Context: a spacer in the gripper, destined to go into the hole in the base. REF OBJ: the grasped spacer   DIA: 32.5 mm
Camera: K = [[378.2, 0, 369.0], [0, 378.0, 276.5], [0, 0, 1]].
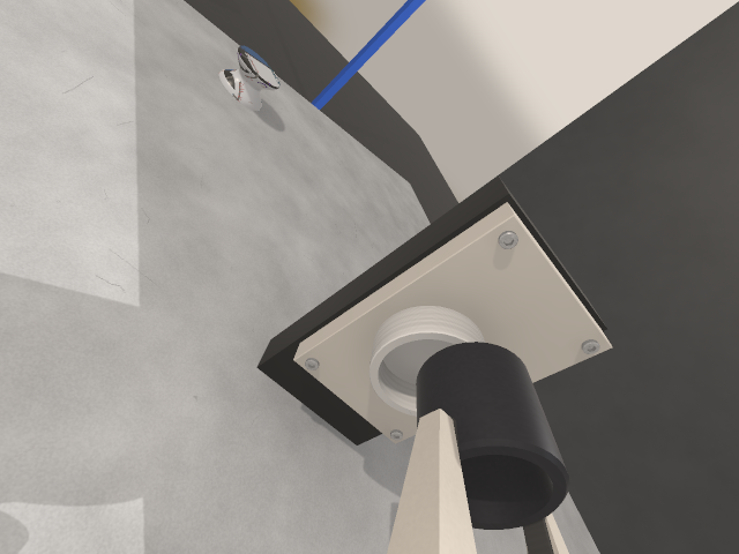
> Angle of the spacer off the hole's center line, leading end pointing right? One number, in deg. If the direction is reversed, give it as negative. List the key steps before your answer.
Leading end at [471, 385]
30 mm back along its center line: [491, 483]
If it were straight, that would be at [487, 486]
The difference has a component of 3.9 px right
At about 4.6 px/mm, that's 3.9 / 4.6 = 0.8 mm
Its rear end leans asin(0.8 / 30) = 2° that way, so its leading end points left
Final answer: -2
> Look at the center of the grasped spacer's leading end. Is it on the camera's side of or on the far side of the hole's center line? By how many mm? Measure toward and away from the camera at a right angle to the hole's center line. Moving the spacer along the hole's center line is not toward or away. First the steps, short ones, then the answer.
Leading end at [471, 385], hole at [429, 378]
Gap along the axis ≈ 10.9 mm
Pushed straight in, it lands at [467, 359]
Its miss has a component of 17.7 px towards the camera
Scale that way ≈ 2.23 px/mm
Offset = 17.7 / 2.23 = 7.9 mm
Final answer: 7.9 mm to the camera's side
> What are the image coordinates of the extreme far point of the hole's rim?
[433, 413]
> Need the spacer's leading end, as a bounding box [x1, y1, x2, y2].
[416, 341, 529, 423]
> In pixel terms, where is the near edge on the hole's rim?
[424, 339]
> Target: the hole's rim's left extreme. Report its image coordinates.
[378, 380]
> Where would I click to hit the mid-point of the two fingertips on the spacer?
[488, 461]
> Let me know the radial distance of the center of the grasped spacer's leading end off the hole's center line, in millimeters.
15.1
